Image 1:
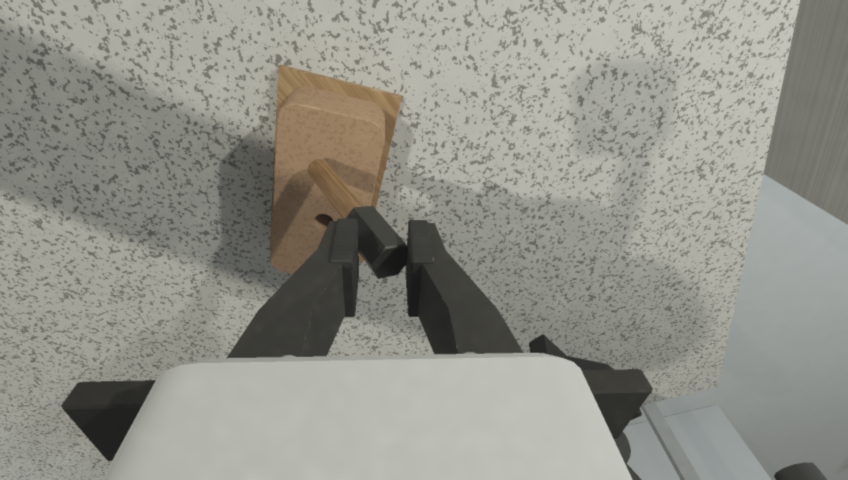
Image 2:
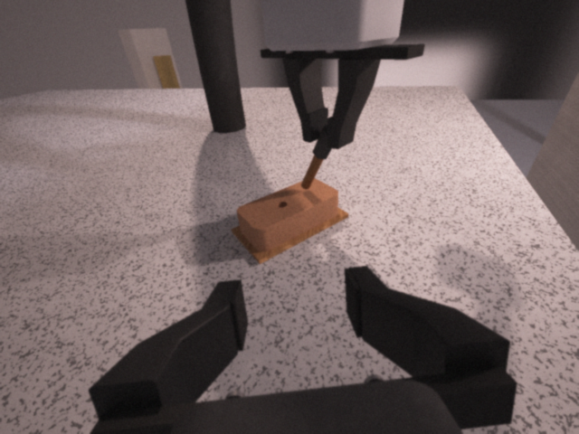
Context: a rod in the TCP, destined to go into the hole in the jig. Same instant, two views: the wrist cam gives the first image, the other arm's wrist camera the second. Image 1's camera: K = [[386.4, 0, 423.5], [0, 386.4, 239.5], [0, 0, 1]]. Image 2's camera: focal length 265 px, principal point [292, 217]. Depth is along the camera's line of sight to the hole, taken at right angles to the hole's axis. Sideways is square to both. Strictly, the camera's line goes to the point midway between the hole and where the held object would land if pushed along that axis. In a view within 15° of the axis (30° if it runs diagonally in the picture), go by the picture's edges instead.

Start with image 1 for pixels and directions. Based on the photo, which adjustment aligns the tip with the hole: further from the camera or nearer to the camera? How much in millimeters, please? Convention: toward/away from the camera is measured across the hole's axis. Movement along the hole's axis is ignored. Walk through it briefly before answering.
Image 1: tip at [318, 168], hole at [323, 222]
Image 2: tip at [305, 185], hole at [282, 204]
Let g be the gap along the axis, d the offset away from image 1's camera, and s the offset to the right in image 1
s ≈ -8.9 mm
In image 1 it looks -23.1 mm out along the axis: 0.58 g + 0.81 d + 0.03 s = -23.1
In image 2 it looks 16.6 mm out along the axis: 0.84 g - 0.22 d - 0.49 s = 16.6
Solving: g = 6.1 mm, d = -32.5 mm
So: Further, 32.5 mm
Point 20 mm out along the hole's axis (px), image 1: [318, 245]
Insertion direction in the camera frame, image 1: [-0.08, -0.60, 0.79]
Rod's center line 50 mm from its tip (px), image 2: [322, 149]
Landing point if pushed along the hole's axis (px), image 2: [305, 190]
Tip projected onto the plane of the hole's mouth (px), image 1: [319, 163]
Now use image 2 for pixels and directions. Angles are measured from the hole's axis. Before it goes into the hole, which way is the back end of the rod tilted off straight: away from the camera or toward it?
The back end is tilted 22° toward the camera.
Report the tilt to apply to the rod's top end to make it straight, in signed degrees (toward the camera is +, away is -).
-22°
